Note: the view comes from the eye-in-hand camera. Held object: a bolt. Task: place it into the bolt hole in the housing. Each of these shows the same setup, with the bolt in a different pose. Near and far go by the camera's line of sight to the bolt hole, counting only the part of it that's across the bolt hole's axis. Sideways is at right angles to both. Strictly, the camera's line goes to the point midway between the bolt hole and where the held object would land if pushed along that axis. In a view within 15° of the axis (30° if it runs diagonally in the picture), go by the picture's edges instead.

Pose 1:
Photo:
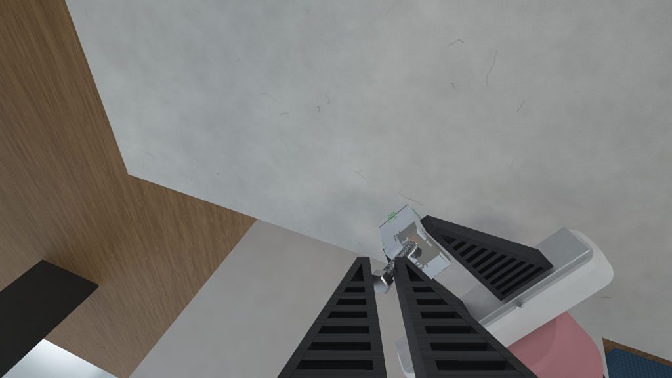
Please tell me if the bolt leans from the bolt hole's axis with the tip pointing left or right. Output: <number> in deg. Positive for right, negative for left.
33.2
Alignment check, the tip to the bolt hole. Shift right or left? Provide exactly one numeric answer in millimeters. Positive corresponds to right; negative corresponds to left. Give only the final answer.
0.1
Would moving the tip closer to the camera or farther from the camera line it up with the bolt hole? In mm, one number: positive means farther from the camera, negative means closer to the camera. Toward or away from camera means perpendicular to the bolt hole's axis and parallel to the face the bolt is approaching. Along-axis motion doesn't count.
9.6
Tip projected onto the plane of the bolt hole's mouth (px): (409, 236)

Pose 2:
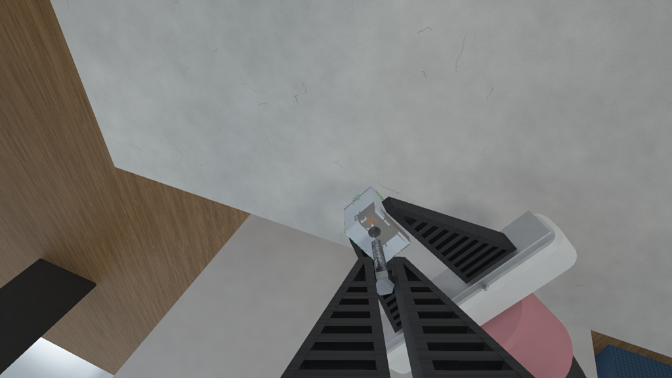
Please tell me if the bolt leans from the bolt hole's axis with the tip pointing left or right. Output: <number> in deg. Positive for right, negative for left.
0.0
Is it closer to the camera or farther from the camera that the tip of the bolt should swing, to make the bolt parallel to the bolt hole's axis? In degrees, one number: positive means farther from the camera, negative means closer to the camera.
0.0
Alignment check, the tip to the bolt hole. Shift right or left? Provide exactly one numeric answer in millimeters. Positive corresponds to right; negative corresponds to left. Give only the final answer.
0.0
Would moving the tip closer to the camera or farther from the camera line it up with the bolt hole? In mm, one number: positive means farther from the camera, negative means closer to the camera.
0.0
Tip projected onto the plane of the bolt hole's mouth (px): (374, 232)

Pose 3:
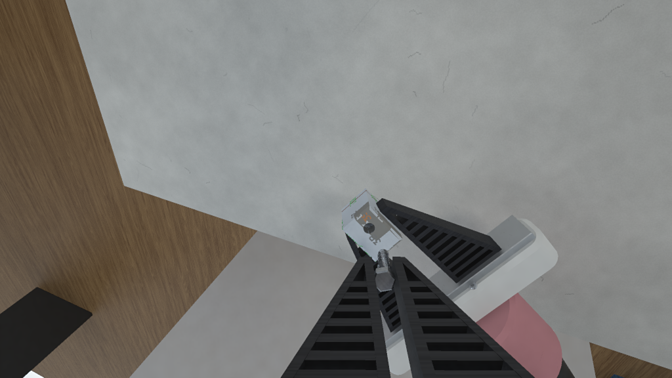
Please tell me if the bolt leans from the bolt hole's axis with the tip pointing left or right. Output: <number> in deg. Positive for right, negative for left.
4.0
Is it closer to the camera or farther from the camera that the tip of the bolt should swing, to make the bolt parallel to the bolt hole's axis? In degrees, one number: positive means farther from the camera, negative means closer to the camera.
-9.7
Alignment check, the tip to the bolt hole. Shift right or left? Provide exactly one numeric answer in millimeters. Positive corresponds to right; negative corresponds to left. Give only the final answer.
-4.1
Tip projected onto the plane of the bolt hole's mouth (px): (377, 228)

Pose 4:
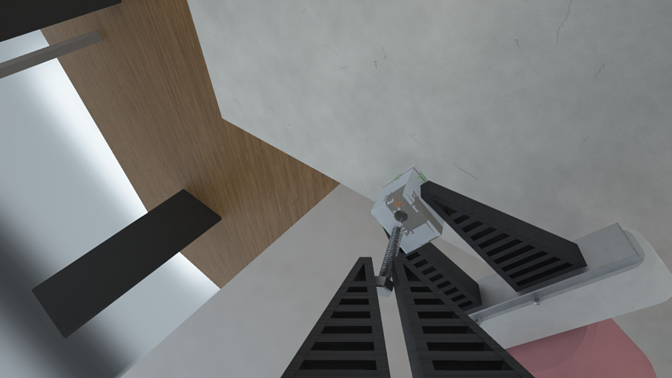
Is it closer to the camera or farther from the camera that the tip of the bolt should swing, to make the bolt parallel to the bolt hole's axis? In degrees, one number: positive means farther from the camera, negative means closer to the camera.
18.3
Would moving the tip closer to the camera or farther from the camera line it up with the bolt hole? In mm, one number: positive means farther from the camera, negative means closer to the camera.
-3.7
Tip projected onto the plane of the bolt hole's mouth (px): (400, 223)
